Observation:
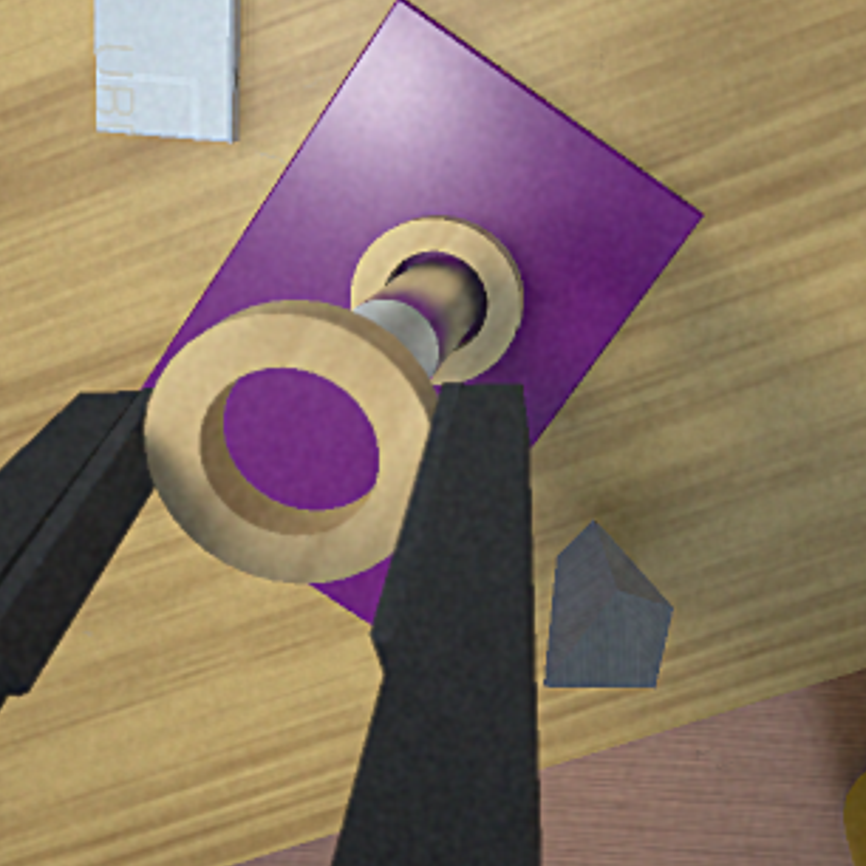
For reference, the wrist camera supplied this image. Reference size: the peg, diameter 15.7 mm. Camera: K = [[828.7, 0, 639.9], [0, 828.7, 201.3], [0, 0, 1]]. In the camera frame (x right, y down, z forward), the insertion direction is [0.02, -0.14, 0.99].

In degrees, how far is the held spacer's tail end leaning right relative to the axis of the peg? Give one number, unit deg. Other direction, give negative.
0
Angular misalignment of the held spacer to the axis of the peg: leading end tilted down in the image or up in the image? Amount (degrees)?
up, 3°
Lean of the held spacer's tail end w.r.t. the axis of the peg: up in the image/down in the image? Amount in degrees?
down, 3°
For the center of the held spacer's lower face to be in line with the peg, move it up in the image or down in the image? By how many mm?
down, 1 mm
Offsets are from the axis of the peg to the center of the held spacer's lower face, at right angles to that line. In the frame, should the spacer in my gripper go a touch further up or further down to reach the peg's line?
down
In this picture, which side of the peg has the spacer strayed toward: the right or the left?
It has strayed toward the right.
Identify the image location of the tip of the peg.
[386, 350]
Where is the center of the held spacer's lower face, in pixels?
[308, 431]
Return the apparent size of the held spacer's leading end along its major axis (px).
280 px
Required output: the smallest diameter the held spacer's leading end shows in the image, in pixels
249 px
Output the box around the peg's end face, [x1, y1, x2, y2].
[334, 299, 438, 400]
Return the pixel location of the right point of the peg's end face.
[438, 350]
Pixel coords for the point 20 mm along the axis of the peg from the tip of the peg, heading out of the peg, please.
[334, 401]
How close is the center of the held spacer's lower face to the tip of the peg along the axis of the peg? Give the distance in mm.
31 mm
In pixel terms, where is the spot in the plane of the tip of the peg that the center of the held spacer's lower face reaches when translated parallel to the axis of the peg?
[395, 345]
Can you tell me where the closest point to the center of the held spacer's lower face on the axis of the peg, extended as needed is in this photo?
[296, 438]
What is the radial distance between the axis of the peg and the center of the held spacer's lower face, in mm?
2 mm
